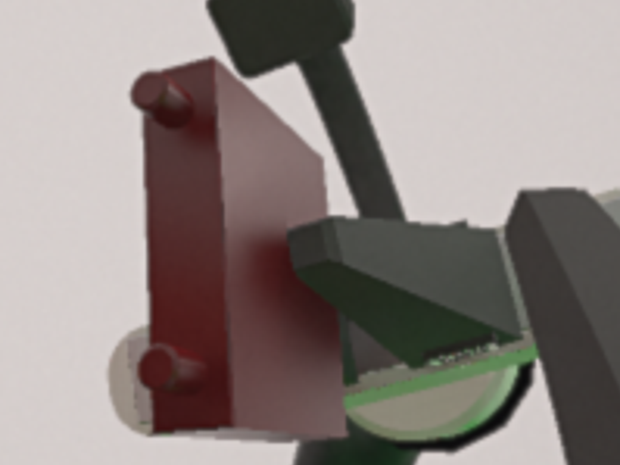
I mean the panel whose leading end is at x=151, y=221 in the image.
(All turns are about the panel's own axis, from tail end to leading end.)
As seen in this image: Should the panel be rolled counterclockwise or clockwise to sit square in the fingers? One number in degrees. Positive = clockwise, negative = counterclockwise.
-6.9
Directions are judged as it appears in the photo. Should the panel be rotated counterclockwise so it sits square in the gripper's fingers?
Yes
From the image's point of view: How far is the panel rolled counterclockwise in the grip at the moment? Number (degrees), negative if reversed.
-6.9
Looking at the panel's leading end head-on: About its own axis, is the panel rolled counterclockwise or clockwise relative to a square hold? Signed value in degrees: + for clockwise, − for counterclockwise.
6.9
